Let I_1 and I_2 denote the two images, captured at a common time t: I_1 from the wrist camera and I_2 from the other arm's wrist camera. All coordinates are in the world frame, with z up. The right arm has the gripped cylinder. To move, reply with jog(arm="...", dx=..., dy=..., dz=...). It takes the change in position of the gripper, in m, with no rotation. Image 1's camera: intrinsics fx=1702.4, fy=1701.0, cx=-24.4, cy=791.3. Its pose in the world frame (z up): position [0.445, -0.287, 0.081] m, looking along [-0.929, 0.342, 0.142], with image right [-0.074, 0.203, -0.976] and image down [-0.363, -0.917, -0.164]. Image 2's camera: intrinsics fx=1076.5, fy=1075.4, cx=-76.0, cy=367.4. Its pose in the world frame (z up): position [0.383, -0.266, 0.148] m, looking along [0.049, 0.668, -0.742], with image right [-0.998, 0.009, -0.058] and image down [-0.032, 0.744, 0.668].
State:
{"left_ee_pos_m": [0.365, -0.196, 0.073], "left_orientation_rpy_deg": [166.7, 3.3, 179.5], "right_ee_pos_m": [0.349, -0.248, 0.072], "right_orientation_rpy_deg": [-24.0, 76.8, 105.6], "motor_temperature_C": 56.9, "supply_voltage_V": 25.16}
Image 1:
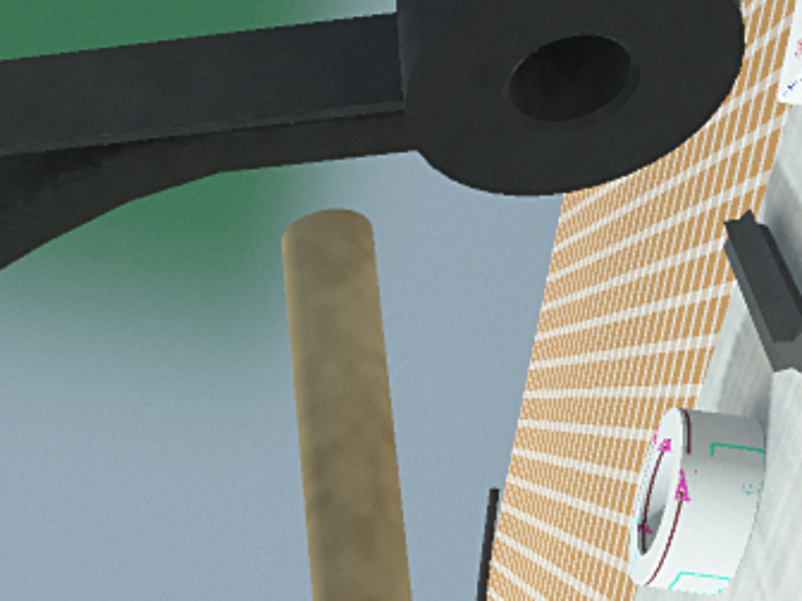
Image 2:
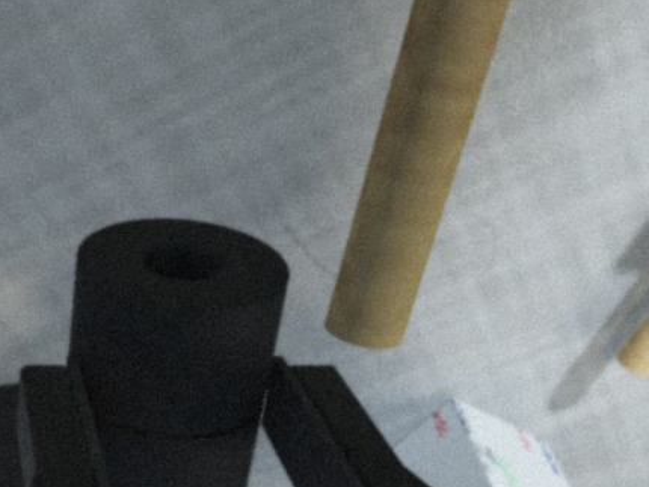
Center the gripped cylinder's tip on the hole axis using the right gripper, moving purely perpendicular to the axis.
jog(arm="right", dx=0.012, dy=0.002, dz=-0.012)

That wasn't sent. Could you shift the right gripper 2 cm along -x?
jog(arm="right", dx=-0.020, dy=0.000, dz=0.000)

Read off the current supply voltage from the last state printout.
25.16 V
